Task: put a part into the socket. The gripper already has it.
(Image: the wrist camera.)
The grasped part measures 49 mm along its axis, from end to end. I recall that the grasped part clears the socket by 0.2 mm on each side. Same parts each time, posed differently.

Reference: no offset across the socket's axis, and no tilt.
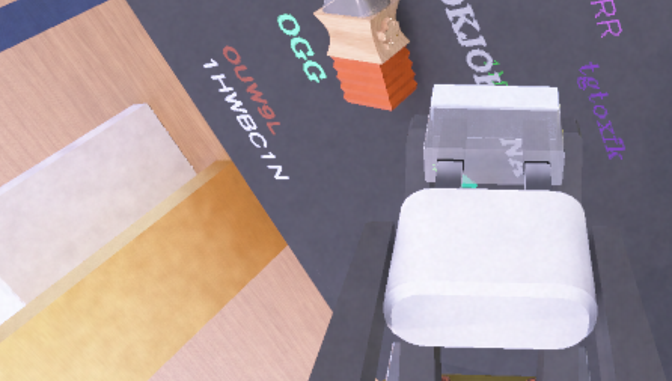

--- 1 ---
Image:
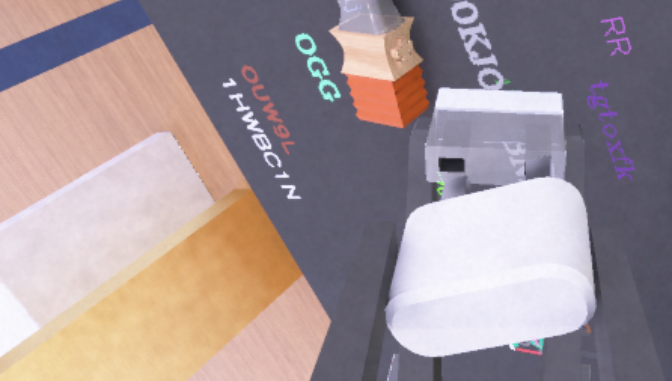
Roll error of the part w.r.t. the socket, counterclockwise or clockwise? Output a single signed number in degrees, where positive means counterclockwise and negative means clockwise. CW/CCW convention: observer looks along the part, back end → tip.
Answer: 20
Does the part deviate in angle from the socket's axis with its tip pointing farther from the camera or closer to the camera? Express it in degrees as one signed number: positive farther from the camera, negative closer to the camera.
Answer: 0
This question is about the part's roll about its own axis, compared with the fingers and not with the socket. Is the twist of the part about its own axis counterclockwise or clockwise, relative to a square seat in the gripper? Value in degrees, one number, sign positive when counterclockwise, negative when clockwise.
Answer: 20
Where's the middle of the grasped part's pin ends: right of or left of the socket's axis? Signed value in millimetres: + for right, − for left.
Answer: 1

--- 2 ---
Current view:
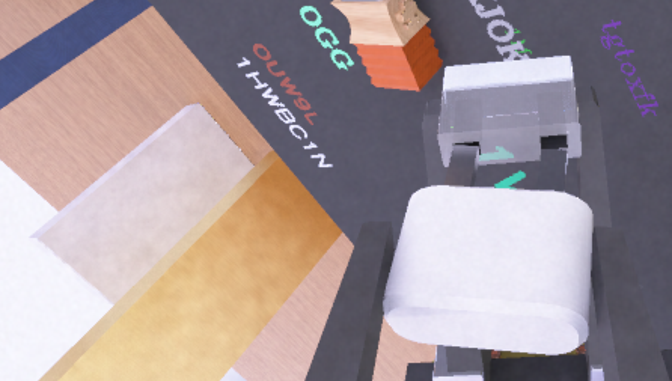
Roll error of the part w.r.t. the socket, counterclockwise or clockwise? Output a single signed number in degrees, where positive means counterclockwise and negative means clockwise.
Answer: -2
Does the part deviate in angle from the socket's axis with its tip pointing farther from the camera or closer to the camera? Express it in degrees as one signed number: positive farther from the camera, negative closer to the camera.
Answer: -7
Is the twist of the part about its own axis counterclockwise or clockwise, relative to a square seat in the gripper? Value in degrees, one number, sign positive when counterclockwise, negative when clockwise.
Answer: 6
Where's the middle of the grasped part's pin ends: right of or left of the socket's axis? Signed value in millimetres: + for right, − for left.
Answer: 0

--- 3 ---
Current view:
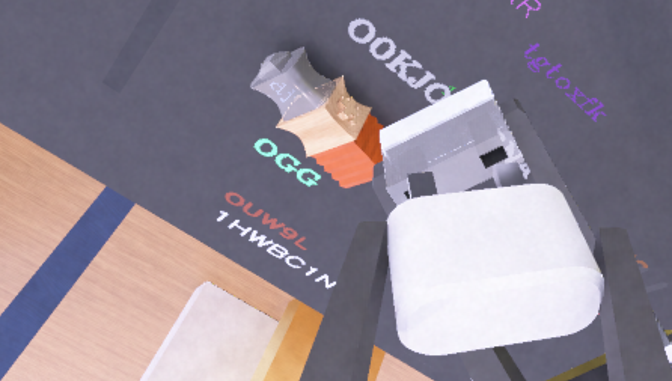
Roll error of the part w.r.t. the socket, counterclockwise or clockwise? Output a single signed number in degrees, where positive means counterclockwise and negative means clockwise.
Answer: -24
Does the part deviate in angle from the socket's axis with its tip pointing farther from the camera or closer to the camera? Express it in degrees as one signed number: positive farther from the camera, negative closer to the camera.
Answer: -2
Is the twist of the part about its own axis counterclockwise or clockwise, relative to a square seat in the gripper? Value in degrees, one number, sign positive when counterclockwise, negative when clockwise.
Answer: 0
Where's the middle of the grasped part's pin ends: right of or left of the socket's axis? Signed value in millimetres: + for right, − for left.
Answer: 2

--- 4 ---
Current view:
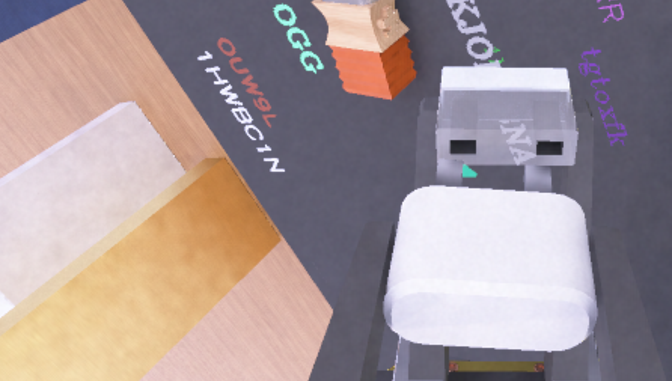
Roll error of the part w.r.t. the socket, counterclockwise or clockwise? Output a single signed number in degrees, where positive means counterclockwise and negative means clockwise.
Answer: -3
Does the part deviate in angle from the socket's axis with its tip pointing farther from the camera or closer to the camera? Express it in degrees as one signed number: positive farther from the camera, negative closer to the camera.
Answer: 0
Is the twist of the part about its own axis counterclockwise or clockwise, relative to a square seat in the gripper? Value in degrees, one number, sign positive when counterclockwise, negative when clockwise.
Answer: -3
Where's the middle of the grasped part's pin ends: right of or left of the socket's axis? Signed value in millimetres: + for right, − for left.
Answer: -3

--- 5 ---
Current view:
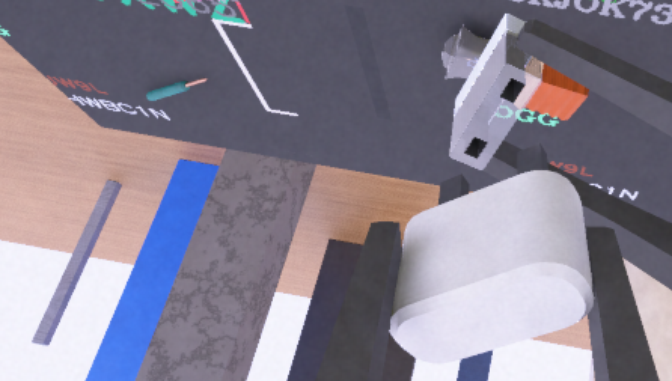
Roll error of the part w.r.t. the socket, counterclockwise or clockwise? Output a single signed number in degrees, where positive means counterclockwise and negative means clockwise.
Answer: -35
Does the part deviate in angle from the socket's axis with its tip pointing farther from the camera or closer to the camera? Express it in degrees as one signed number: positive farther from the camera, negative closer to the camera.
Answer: 0
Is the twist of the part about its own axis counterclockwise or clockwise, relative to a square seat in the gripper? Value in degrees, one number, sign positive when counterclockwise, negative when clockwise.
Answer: 28
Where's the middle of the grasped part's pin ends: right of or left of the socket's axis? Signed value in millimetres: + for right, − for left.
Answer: 0

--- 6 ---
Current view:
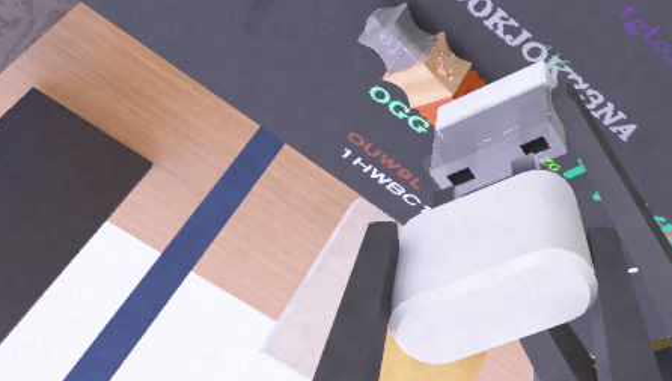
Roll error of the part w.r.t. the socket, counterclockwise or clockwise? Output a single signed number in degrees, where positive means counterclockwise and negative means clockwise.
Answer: -4
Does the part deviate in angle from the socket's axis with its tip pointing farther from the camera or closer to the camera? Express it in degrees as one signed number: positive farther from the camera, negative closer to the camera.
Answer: 7
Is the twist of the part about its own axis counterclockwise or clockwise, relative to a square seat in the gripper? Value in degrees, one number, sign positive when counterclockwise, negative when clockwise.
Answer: 26
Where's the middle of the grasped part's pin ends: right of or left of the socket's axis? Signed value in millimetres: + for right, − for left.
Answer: -3

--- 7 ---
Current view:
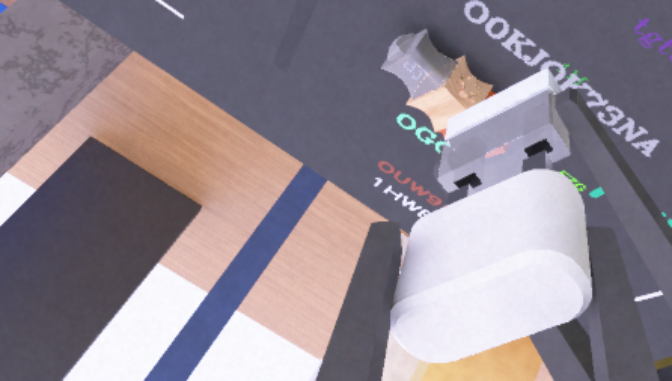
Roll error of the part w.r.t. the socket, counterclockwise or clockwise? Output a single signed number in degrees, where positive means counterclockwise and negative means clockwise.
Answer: -2
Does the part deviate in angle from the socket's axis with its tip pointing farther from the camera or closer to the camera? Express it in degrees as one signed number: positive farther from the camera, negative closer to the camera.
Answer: 3
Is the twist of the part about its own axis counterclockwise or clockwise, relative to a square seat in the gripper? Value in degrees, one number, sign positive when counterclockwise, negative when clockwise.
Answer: 31
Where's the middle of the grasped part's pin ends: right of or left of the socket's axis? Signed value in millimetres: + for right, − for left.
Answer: -1
